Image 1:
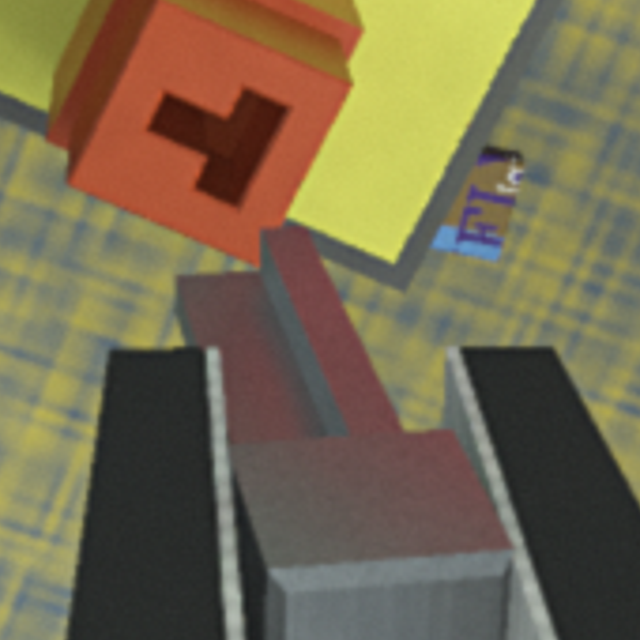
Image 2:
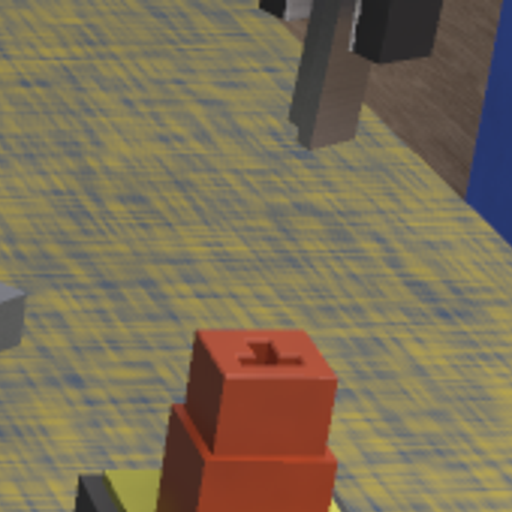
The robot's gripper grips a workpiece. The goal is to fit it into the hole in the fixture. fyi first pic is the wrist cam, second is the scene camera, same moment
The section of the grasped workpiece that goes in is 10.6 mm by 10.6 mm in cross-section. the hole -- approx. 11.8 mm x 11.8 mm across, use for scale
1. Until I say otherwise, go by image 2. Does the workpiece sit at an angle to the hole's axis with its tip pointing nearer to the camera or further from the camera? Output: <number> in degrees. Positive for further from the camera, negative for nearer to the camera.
8
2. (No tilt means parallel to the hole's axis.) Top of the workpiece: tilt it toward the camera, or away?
Away
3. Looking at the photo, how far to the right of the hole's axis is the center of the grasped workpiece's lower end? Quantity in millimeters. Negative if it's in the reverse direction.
2.0
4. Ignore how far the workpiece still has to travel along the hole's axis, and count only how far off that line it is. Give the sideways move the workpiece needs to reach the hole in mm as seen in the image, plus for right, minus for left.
-2.0 mm
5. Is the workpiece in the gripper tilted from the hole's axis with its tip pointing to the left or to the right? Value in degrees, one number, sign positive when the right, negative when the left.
-3
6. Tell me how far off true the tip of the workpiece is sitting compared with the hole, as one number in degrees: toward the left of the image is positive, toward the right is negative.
3°
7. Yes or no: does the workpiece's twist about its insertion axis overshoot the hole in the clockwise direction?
No
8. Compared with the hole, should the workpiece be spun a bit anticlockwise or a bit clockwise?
clockwise
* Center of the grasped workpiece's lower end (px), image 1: [239, 289]
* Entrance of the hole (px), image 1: [208, 136]
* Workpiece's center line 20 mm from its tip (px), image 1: [288, 413]
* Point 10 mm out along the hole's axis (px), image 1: [212, 170]
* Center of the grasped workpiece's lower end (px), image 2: [313, 131]
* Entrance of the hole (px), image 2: [266, 352]
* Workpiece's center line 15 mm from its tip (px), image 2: [329, 55]
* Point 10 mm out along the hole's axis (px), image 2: [274, 302]
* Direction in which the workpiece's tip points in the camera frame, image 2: [-0.10, 0.75, 0.65]
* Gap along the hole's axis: 42.7 mm
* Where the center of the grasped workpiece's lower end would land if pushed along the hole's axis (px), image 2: [277, 352]
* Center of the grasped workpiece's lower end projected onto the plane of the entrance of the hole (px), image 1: [219, 118]
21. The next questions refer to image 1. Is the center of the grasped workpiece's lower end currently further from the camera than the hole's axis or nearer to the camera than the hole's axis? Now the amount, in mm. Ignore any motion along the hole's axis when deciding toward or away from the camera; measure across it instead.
1.7 mm nearer
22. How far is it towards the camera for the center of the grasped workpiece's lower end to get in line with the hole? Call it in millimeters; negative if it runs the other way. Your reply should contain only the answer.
-1.7
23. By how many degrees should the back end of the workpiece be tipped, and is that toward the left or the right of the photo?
7°, toward the left.
